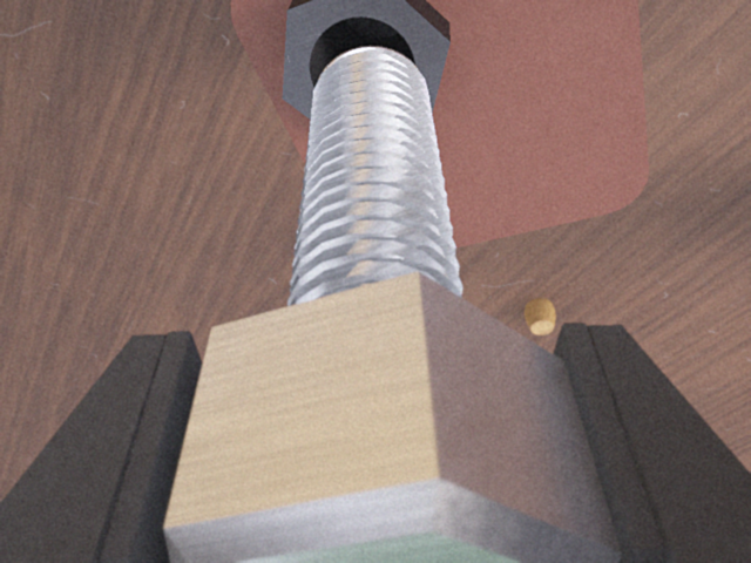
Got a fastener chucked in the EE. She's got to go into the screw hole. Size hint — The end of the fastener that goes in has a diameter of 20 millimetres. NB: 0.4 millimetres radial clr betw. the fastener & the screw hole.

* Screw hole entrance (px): (362, 71)
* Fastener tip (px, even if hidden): (371, 101)
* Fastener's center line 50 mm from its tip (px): (375, 323)
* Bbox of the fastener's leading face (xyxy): [317, 48, 424, 148]
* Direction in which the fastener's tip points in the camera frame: [-0.01, -0.71, 0.70]
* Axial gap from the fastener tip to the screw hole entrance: 17 mm
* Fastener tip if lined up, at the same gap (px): (353, 116)
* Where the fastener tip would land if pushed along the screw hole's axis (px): (378, 57)
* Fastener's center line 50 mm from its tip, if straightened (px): (333, 321)
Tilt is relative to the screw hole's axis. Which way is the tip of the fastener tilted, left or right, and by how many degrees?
Left, 5.2 degrees
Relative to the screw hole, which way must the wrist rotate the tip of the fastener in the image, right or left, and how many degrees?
Right, 5.2 degrees
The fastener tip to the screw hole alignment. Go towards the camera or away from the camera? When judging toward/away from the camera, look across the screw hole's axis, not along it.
Away
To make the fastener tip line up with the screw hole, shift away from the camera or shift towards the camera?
Away
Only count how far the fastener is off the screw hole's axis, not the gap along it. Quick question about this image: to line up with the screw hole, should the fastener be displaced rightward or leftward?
It should be displaced leftward.
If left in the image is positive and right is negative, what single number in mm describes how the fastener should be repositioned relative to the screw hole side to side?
+3 mm
